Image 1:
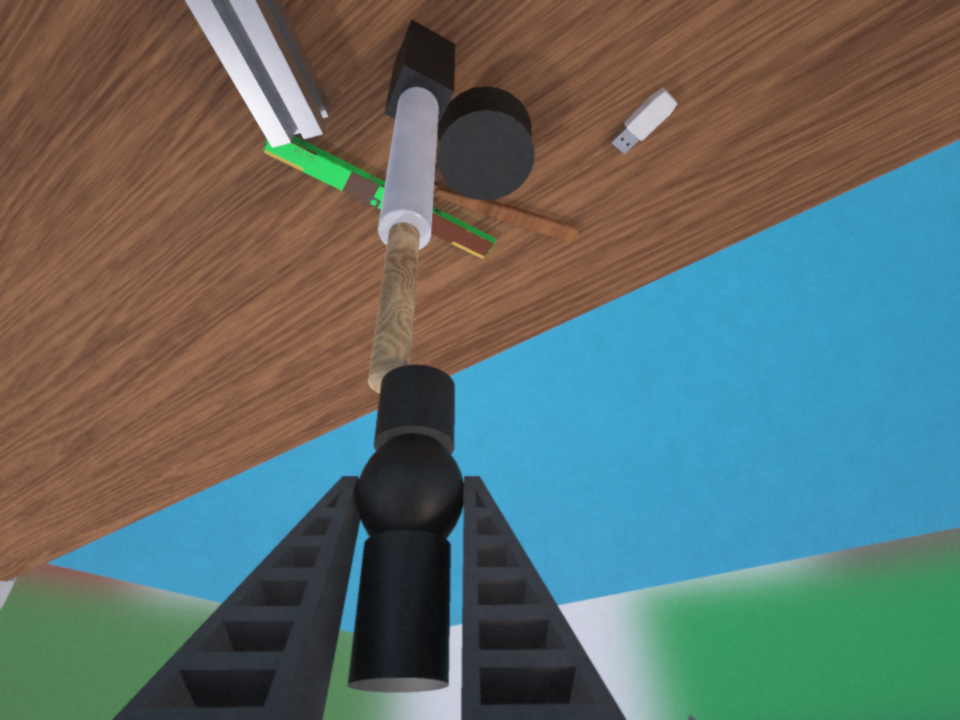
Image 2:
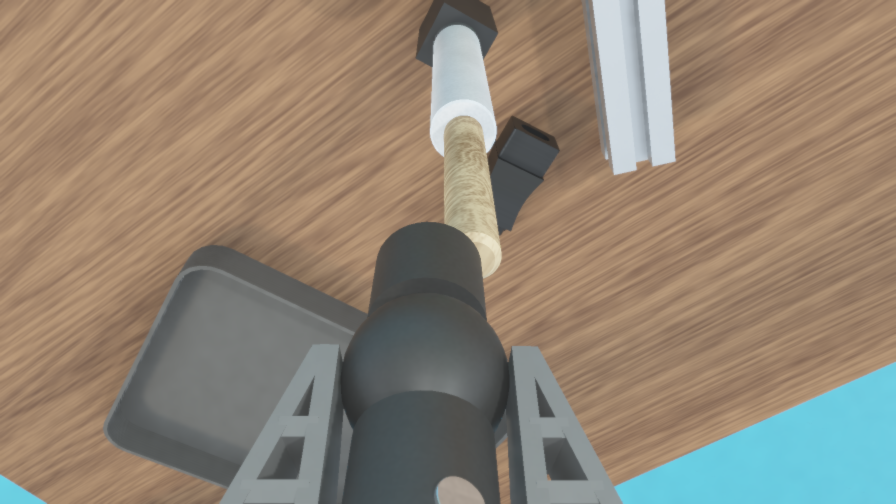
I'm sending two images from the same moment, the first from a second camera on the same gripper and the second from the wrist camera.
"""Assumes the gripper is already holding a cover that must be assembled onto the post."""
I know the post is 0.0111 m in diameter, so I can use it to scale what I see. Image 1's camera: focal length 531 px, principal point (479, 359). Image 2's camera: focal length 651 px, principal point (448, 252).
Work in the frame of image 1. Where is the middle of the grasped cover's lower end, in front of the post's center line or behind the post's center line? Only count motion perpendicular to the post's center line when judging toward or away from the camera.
in front

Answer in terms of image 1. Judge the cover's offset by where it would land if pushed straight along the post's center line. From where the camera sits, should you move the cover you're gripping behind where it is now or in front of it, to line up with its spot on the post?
Behind

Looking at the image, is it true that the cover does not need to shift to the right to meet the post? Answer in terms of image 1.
Yes

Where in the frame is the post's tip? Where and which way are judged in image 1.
(387, 386)

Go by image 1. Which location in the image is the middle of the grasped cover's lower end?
(418, 386)

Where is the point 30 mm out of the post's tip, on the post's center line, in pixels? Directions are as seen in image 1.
(376, 487)

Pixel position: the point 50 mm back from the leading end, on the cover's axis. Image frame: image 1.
(405, 574)

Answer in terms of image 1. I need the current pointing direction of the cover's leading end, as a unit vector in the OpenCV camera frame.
[-0.02, -0.78, 0.62]

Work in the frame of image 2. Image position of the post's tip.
(473, 260)

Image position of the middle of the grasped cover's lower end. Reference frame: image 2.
(428, 267)

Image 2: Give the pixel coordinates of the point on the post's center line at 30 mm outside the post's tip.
(481, 364)

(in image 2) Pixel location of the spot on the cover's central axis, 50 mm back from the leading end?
(422, 480)

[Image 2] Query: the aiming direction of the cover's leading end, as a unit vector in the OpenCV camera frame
[-0.01, -0.52, 0.85]

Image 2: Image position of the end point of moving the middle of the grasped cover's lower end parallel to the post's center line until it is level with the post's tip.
(428, 265)

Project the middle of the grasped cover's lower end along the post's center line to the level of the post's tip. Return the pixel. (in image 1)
(418, 384)
